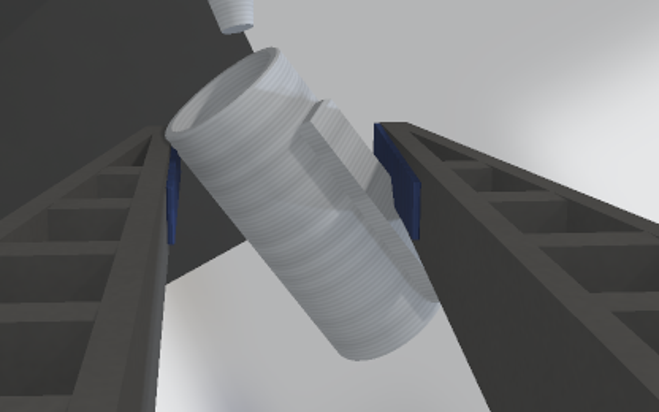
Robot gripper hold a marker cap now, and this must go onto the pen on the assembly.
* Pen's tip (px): (237, 29)
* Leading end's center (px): (220, 90)
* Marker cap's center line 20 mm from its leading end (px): (314, 210)
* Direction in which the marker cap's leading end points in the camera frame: [-0.61, -0.78, -0.14]
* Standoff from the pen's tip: 8.0 mm
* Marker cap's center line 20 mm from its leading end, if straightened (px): (254, 253)
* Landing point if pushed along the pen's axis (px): (208, 29)

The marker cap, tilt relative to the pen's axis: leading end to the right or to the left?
Left

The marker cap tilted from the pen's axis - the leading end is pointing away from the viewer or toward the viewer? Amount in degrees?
23 deg toward

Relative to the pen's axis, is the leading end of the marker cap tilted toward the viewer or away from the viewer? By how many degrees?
23 deg toward

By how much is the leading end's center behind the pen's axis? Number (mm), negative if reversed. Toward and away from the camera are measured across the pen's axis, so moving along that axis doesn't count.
-3.0

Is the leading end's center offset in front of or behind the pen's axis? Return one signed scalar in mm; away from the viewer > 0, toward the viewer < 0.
-3.0

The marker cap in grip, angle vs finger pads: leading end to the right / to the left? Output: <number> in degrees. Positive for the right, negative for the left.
-37
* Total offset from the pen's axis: 4.8 mm
